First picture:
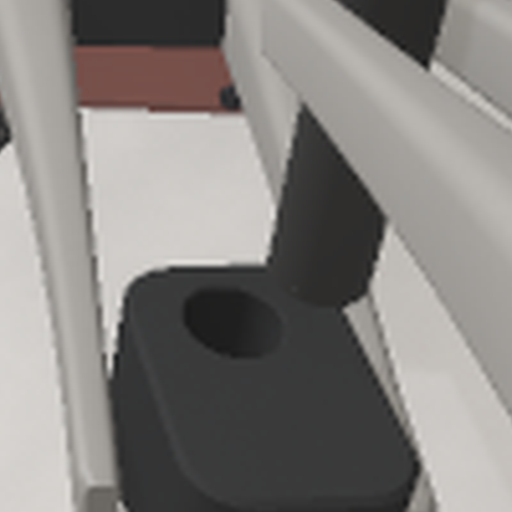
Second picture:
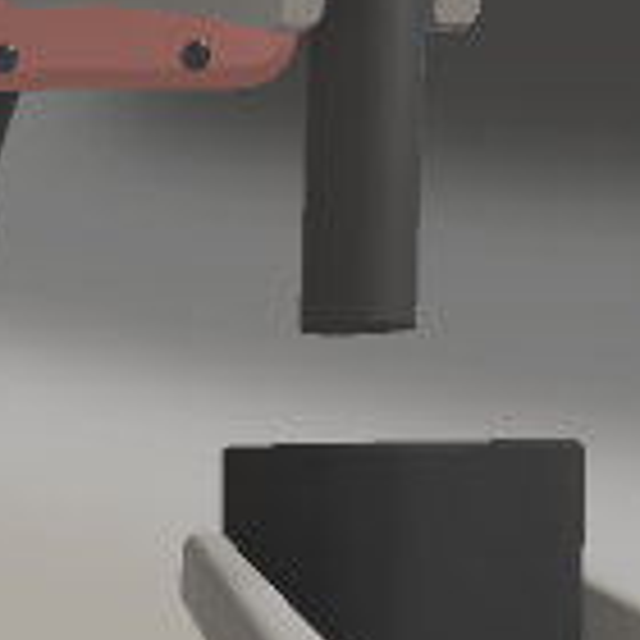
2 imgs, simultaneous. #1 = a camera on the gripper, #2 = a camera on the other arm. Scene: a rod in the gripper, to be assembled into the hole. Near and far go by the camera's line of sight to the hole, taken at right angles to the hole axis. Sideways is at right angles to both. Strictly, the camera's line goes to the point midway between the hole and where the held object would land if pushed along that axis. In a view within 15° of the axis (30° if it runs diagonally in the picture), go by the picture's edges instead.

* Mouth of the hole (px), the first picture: [234, 320]
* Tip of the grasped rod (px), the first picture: [318, 271]
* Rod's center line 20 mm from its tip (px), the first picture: [354, 122]
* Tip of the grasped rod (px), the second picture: [356, 329]
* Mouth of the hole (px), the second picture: [435, 441]
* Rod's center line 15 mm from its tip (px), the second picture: [361, 166]
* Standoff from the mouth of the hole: 11 mm
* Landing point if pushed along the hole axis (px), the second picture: [355, 442]
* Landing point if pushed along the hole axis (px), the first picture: [299, 342]

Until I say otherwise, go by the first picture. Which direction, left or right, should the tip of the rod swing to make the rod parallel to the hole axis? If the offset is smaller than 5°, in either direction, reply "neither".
neither

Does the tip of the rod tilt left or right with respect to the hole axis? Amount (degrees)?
1° right

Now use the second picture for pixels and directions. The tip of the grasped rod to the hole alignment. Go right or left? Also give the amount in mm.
7 mm right

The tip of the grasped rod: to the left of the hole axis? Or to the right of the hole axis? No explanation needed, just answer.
Left
